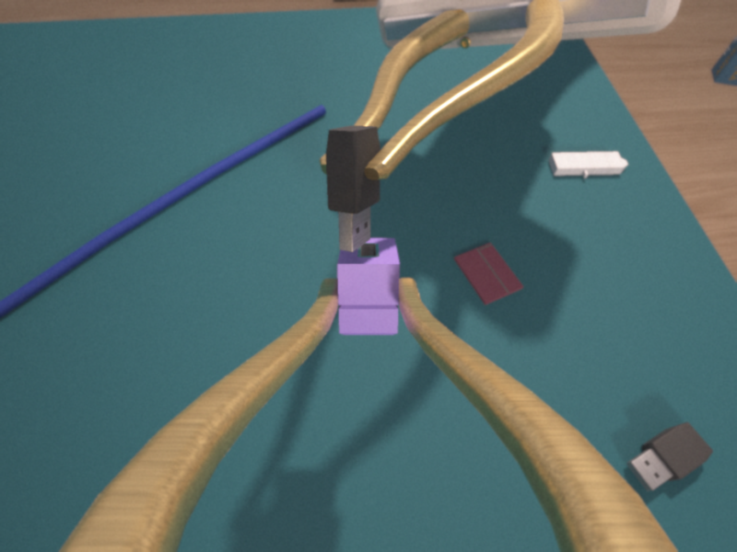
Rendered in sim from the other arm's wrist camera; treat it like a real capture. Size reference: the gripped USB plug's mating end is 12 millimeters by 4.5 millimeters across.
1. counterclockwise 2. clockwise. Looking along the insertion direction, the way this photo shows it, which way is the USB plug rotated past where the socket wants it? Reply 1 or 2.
2
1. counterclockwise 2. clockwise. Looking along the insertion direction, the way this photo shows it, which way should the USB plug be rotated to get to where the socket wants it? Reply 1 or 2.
1
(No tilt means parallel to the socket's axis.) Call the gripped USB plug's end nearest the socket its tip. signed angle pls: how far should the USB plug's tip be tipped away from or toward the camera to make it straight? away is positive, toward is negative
-2°
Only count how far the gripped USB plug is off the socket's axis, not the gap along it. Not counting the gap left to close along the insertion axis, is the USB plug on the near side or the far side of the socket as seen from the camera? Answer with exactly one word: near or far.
near
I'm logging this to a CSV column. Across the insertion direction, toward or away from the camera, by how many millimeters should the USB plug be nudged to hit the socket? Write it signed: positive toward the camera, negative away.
-4.6
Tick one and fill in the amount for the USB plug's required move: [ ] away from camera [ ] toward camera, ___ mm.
Away from camera, 4.6 mm
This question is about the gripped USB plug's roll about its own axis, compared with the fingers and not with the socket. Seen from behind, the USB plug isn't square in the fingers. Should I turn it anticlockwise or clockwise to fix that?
clockwise
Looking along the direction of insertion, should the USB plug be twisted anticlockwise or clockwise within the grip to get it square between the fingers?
clockwise
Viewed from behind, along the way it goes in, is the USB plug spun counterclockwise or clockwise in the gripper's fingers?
counterclockwise
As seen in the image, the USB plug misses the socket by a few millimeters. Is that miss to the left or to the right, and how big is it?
To the left, 4.0 mm
